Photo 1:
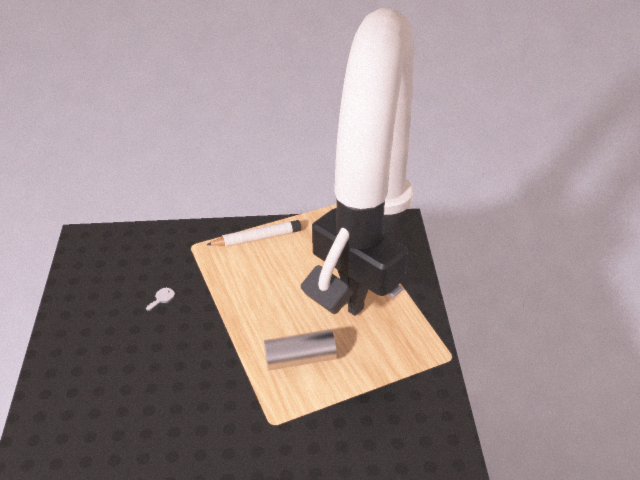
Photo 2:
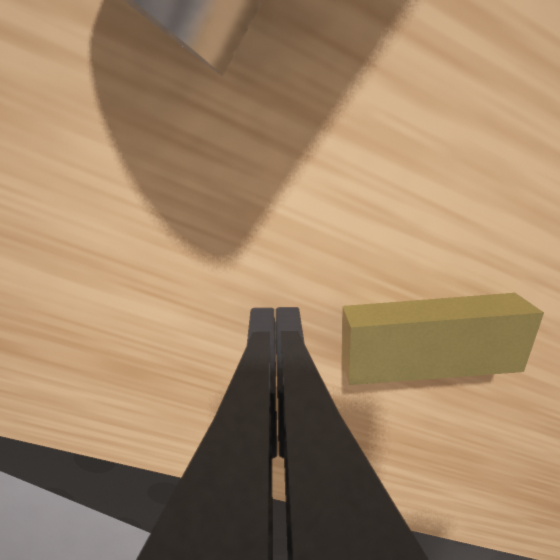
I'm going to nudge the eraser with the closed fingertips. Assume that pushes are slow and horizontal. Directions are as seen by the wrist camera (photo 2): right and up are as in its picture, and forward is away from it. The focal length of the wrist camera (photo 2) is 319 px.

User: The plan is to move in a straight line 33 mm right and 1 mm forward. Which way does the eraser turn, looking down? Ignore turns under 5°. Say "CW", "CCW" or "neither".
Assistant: neither

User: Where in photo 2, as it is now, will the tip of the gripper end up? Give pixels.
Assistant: (387, 336)

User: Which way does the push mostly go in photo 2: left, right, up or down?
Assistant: right

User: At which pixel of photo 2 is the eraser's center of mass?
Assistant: (432, 338)

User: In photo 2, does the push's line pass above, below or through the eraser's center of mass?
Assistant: Through it
